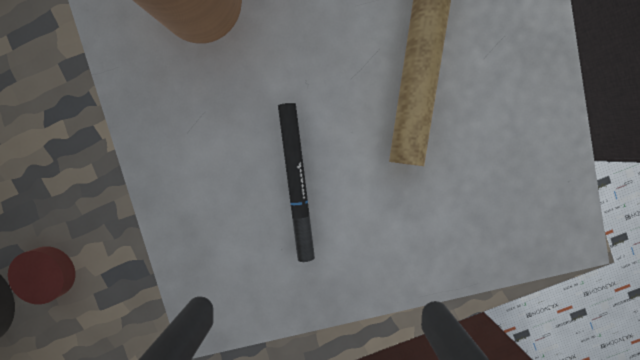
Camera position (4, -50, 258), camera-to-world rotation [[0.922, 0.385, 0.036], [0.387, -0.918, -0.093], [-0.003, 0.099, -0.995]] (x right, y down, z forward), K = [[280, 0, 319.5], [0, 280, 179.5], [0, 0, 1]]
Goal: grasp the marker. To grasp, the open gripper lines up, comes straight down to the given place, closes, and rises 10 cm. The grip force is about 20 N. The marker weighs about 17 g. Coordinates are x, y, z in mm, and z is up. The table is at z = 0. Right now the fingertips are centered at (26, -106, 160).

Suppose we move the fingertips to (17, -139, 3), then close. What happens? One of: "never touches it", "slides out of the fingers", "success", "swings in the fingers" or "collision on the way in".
success

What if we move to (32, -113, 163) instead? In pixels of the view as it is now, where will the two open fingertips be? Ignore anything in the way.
(220, 340) and (430, 345)

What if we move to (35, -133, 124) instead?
(239, 325) and (388, 328)
